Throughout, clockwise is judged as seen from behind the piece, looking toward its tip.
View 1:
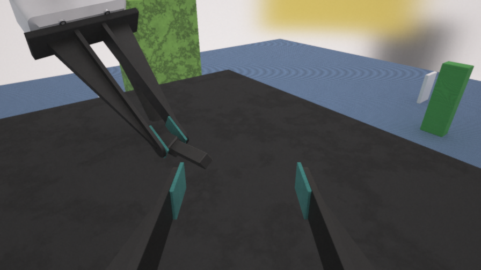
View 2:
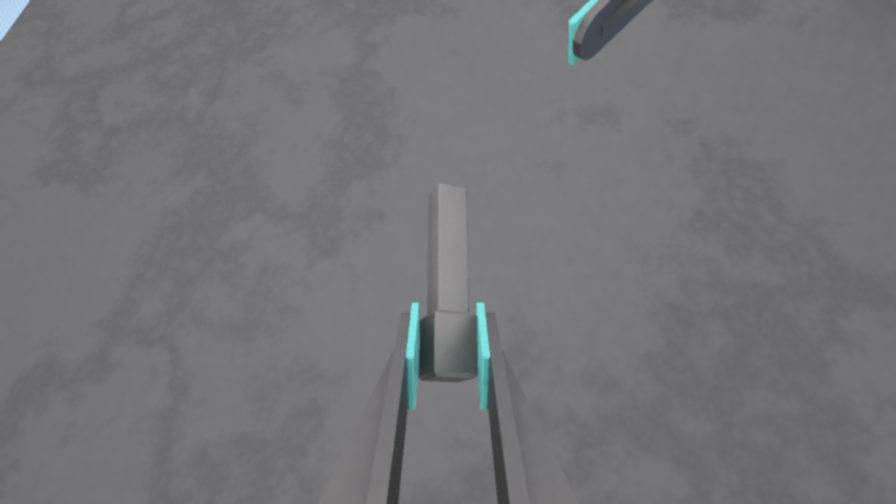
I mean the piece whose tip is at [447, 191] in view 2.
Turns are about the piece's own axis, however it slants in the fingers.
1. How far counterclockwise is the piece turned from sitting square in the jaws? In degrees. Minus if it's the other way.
-23
